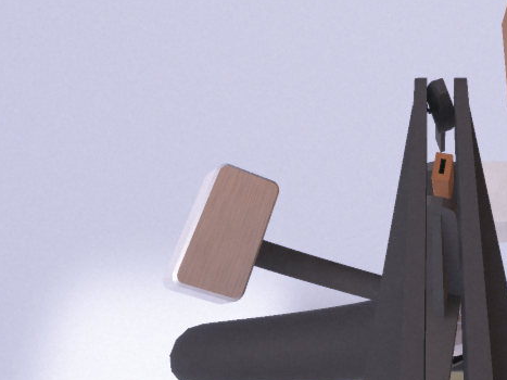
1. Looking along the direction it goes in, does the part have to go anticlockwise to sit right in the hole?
No

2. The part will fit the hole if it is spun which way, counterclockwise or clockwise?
clockwise

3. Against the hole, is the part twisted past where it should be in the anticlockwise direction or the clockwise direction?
anticlockwise

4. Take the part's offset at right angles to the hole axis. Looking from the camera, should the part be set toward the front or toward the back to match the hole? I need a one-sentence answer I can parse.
It should be set toward the front.

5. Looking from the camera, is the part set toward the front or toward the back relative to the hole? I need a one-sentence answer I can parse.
It is set toward the back.

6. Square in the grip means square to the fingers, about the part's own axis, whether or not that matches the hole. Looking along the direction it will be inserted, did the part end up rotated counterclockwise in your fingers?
Yes

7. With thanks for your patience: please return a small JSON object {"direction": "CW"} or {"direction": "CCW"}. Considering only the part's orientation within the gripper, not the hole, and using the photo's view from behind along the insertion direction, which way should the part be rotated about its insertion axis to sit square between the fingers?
{"direction": "CW"}

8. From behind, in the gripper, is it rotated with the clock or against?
against

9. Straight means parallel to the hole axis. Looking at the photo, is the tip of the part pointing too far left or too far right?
It's pointing too far left.

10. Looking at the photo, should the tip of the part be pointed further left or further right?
It should be pointed further right.
